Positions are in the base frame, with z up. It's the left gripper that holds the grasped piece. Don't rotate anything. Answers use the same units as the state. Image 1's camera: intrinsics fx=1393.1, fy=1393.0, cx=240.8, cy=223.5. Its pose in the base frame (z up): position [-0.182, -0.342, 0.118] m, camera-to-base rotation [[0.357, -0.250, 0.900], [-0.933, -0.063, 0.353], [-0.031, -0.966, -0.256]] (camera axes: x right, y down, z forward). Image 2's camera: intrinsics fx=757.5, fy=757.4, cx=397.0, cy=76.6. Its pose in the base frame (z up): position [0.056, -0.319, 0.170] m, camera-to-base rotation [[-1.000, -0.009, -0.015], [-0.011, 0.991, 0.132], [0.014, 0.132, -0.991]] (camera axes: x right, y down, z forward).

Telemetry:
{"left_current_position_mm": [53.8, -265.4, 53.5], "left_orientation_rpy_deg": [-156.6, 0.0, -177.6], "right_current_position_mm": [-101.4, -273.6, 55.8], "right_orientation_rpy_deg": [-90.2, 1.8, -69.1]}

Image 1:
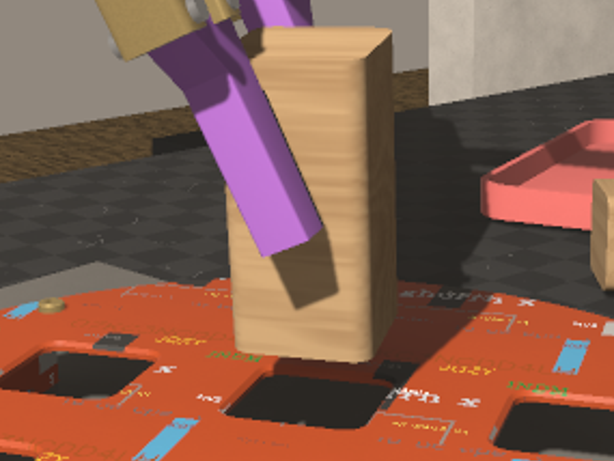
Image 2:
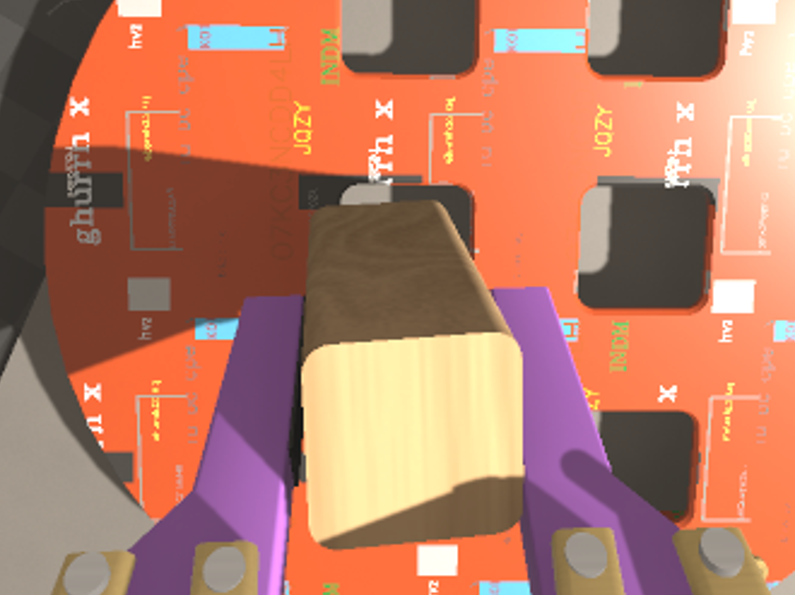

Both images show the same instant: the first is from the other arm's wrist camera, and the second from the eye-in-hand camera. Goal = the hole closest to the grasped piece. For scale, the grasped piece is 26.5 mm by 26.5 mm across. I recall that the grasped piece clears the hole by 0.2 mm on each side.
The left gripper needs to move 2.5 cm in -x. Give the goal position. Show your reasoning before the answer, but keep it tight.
Now at [53.8, -265.4, 53.5]
Move by [-25.0, 0.0, 0.0]
x: 53.8 - 25.0 = 28.8
y: -265.4 + 0.0 = -265.4
z: 53.5 + 0.0 = 53.5
=> [28.8, -265.4, 53.5]
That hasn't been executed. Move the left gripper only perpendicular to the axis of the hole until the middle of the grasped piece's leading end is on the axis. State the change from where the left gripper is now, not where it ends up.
[-5.0, 0.1, 0.0]
